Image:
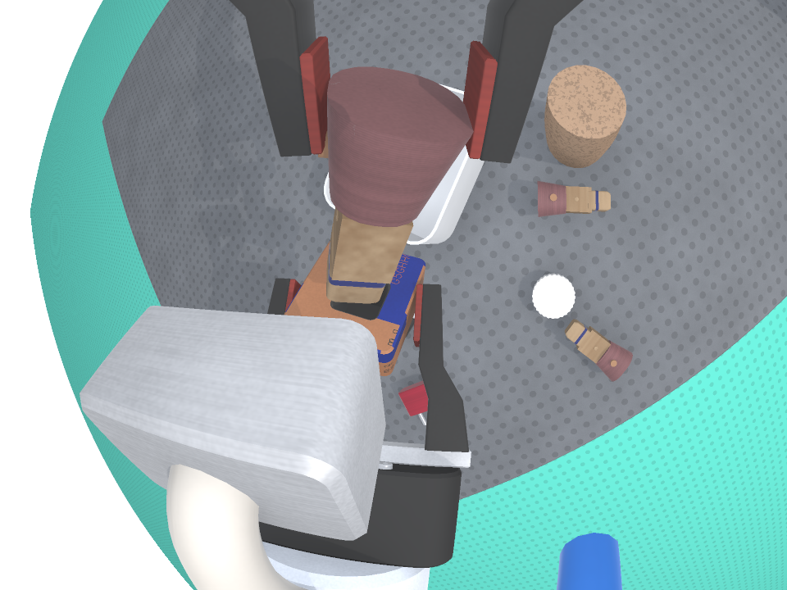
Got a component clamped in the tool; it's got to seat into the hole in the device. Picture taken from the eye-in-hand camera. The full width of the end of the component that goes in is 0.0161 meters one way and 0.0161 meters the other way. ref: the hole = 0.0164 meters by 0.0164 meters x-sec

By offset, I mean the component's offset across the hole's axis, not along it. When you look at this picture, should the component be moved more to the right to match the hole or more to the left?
right

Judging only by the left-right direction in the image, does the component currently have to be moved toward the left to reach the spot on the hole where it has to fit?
No

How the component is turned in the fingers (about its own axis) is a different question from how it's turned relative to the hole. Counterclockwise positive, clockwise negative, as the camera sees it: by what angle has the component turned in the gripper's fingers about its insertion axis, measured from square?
6°

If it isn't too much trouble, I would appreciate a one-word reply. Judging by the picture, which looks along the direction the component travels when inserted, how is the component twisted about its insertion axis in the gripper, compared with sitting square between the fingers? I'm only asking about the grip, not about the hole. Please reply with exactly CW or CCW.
CCW

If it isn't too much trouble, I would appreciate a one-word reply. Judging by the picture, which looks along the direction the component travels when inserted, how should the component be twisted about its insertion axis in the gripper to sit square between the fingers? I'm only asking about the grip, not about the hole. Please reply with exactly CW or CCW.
CW

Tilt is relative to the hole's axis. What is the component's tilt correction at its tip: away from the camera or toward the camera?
The tip needs 4° toward the camera.

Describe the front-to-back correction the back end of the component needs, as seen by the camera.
Leaning away from the camera

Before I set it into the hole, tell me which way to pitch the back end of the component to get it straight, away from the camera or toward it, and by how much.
Away from the camera by 4°

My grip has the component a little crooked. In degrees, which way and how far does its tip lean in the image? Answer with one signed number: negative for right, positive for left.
12°

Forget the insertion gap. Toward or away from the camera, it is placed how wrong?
Too much toward the camera

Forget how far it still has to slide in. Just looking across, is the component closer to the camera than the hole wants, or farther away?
closer

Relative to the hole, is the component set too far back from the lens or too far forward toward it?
Too far forward toward the lens, 5.3 mm.

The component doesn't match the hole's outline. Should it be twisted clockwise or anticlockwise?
clockwise

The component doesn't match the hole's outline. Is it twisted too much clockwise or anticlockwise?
anticlockwise
